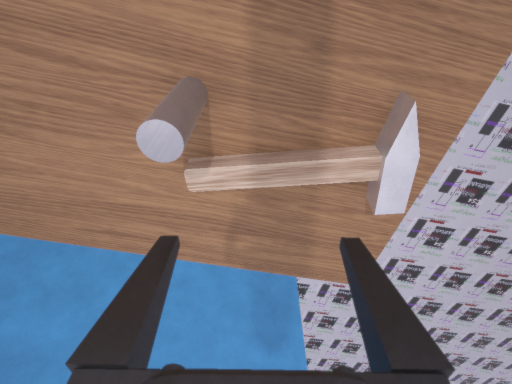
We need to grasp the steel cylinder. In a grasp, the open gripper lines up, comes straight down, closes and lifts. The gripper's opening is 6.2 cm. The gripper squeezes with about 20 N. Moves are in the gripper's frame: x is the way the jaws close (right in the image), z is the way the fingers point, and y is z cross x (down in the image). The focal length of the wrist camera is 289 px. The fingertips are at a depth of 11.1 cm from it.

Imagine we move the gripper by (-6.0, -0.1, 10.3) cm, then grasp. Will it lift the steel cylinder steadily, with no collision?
Yes

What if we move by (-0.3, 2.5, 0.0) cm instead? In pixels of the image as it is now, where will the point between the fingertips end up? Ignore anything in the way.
(252, 282)

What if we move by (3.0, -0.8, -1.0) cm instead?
(346, 245)
